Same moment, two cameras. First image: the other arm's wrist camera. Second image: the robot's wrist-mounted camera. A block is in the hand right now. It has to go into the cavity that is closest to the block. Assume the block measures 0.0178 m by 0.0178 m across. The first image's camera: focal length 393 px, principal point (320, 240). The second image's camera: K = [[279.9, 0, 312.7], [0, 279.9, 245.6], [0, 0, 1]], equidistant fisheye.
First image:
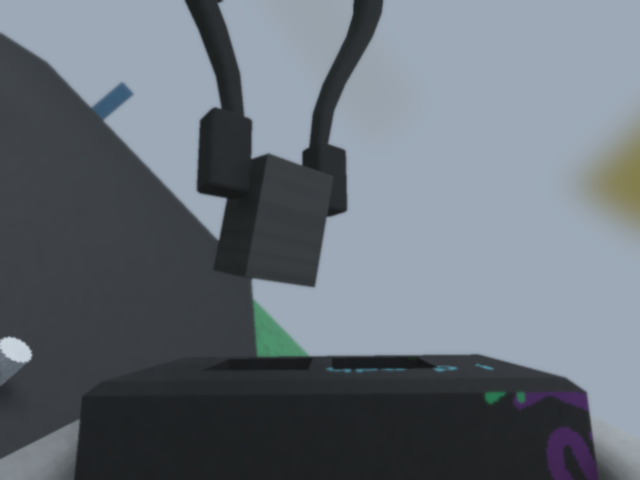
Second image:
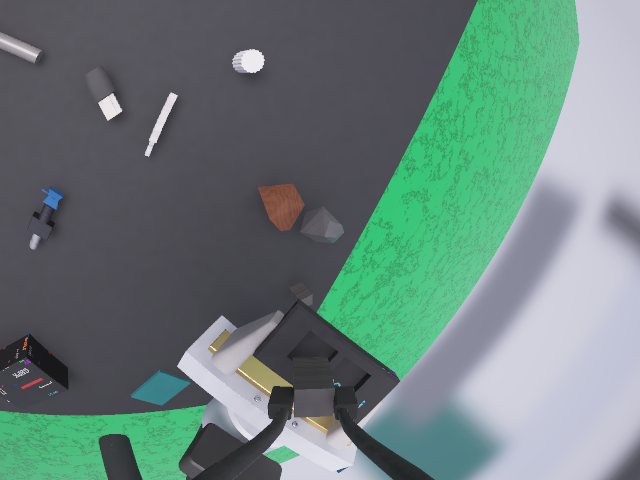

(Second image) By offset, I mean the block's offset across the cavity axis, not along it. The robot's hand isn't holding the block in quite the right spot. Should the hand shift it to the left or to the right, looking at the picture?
It should shift it to the right.
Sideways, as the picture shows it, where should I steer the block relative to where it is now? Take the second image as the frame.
Further right
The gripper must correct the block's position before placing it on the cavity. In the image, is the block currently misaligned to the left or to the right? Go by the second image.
To the left
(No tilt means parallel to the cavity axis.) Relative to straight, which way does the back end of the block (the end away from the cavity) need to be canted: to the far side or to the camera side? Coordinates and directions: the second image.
Camera side
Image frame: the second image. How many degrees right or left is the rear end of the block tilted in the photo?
5° right.
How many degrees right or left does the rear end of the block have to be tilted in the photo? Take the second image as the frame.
5° left.
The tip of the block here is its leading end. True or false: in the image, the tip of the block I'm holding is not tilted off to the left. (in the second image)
False
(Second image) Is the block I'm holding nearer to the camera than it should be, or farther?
It's farther than it should be.
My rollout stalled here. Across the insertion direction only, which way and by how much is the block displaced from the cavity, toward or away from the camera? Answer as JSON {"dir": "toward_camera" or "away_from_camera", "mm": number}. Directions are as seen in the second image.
{"dir": "away_from_camera", "mm": 1.7}
